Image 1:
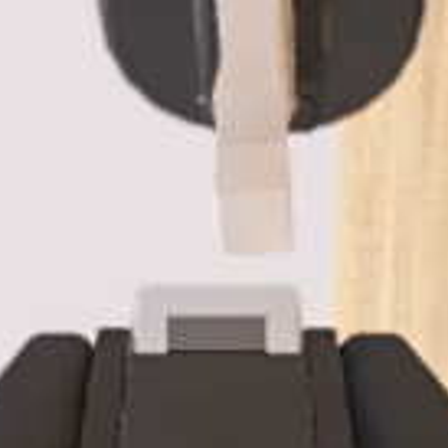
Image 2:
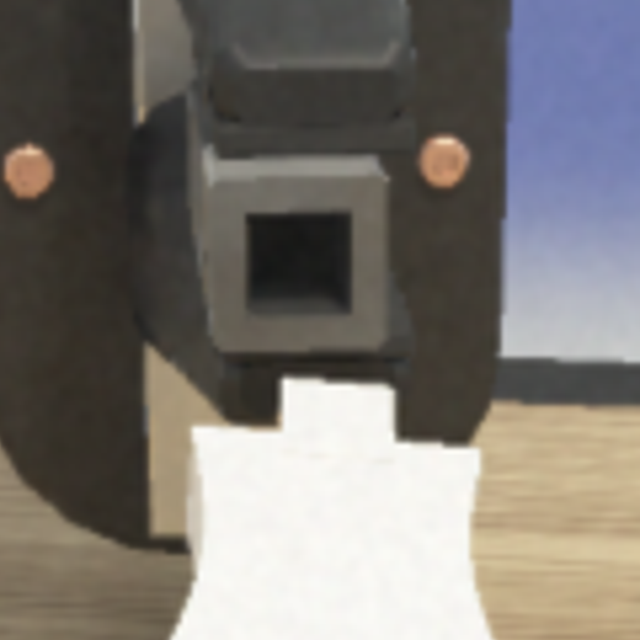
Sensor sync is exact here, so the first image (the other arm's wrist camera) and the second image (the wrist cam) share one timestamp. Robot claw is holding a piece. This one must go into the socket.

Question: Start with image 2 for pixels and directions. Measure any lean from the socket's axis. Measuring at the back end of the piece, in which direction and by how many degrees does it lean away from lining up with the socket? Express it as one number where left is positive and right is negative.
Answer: +5.4°

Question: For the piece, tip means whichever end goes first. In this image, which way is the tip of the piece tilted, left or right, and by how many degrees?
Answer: Right, 5.4 degrees

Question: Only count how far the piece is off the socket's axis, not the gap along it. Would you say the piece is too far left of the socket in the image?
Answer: Yes

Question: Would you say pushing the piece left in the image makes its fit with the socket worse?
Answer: Yes

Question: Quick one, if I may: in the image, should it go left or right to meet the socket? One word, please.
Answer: right

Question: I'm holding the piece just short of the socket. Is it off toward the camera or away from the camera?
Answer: It's off away from the camera.

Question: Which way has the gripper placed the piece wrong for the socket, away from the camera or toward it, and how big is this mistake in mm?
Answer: Away from the camera, 3.0 mm.

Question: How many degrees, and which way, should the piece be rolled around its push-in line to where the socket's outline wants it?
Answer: 5.0° counterclockwise.

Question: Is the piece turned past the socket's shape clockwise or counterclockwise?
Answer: clockwise

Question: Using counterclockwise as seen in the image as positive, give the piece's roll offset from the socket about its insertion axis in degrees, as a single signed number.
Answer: -5.0
